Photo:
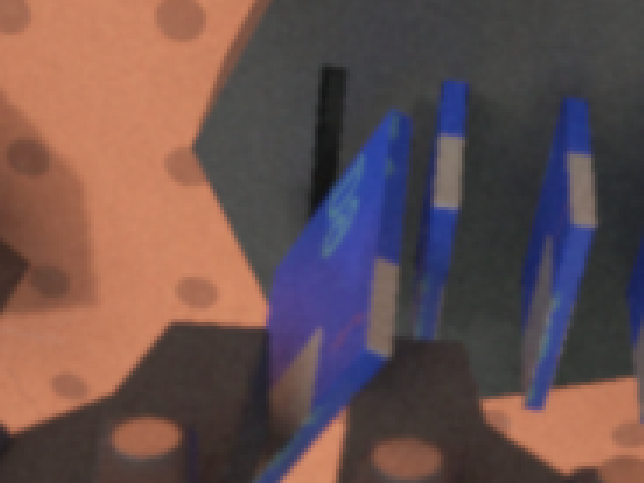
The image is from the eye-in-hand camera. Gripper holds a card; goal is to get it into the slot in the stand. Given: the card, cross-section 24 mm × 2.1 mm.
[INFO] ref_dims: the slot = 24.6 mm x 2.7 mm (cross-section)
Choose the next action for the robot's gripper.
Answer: Turn the card 25 degrees anticlockwise, as seen from its rear end. Shift the card 2.0 mm to the left. Then guide it straight in.
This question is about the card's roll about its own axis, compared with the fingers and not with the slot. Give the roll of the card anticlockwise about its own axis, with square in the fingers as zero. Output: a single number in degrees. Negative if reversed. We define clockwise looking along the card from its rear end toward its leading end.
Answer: -29
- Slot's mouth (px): (325, 167)
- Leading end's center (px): (340, 196)
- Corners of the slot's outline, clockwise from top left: (320, 64), (348, 67), (330, 259), (306, 256)
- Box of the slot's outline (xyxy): [306, 64, 348, 259]
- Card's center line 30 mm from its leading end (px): (307, 420)
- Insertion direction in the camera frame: [0.01, -0.73, 0.68]
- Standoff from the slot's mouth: 4.4 mm
